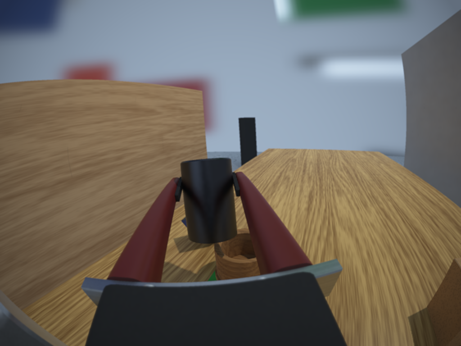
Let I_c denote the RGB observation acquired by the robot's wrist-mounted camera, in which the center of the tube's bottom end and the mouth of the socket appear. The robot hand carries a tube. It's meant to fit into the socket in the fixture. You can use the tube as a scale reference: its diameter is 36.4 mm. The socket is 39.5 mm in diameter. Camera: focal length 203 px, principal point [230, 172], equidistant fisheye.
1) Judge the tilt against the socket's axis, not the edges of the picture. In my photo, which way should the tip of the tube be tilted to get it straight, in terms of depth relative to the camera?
Away from the camera
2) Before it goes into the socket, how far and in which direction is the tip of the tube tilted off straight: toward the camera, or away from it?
13° toward the camera
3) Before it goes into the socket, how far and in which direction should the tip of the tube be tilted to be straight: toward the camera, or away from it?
13° away from the camera
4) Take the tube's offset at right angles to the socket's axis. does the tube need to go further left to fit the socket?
no
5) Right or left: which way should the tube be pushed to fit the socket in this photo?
It should be pushed to the right.
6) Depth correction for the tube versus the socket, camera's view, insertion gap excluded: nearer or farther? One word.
farther
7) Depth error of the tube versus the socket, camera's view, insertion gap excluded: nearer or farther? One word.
nearer
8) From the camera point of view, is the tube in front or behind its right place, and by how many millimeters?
In front, 12.7 mm
